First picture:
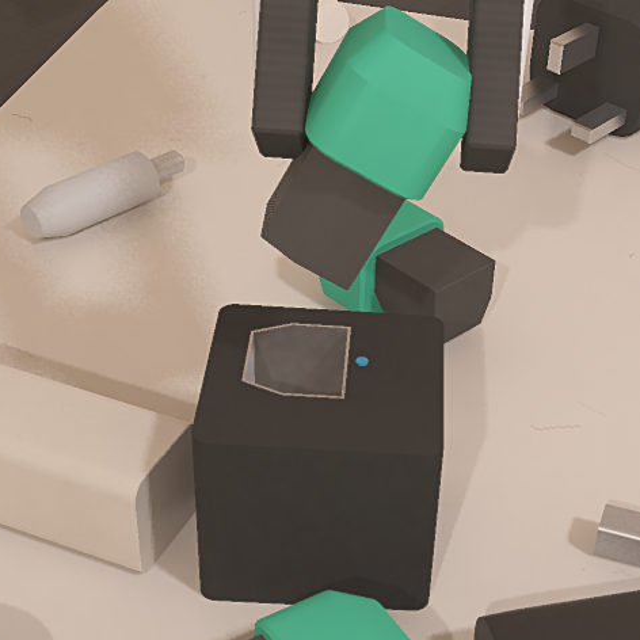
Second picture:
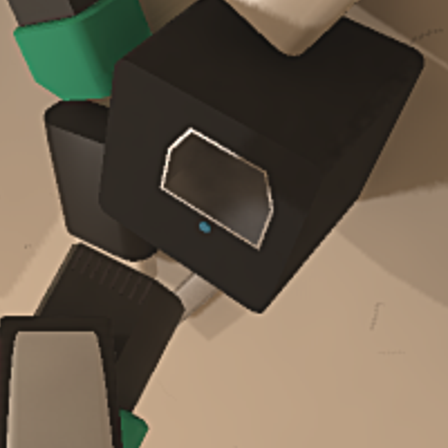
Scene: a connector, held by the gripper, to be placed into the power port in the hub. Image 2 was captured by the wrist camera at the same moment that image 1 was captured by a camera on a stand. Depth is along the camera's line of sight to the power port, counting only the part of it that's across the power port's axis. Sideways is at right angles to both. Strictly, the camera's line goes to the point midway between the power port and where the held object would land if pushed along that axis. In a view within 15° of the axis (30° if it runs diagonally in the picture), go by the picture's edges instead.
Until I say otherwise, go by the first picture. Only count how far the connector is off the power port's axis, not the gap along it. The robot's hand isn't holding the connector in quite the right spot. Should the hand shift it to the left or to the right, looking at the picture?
It should shift it to the left.

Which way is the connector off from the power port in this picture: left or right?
right

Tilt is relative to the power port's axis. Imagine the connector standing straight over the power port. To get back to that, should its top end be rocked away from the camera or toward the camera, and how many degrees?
Toward the camera, 7 degrees.

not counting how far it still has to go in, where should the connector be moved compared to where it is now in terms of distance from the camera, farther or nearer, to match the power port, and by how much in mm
farther, 0.9 mm

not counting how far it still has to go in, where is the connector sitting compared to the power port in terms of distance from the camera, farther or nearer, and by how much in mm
nearer, 0.9 mm

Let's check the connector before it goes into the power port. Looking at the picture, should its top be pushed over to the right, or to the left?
Left

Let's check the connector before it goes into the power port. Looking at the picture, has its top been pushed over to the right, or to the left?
Right
